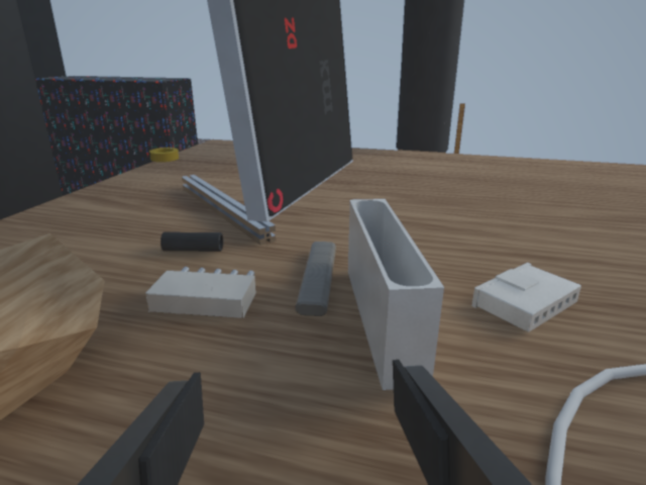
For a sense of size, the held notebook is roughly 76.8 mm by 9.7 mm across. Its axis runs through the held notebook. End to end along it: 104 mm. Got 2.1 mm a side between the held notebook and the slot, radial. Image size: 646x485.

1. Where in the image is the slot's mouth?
(386, 234)
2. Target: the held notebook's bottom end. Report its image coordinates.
(309, 185)
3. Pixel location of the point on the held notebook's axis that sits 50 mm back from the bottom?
(292, 51)
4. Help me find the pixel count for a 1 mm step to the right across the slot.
2.6
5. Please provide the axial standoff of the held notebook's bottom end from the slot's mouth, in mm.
14.1 mm
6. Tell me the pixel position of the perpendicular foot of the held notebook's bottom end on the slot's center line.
(388, 198)
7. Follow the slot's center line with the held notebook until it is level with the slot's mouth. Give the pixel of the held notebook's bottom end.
(309, 218)
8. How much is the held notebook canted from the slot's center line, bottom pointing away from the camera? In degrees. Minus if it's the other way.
1
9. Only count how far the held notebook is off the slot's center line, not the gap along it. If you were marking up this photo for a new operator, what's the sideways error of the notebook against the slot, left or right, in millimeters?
Left, 30.6 mm
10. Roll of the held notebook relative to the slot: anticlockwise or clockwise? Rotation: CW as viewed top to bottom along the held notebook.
clockwise
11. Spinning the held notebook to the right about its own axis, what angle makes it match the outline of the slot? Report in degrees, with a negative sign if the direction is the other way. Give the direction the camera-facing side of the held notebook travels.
30
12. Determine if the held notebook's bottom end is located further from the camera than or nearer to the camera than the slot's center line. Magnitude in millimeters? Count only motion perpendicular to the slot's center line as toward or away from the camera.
further, 14.7 mm
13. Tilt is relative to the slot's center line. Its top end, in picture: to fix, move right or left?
right
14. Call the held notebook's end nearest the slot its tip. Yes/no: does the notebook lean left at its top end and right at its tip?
yes
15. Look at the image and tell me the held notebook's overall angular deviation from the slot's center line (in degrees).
6°
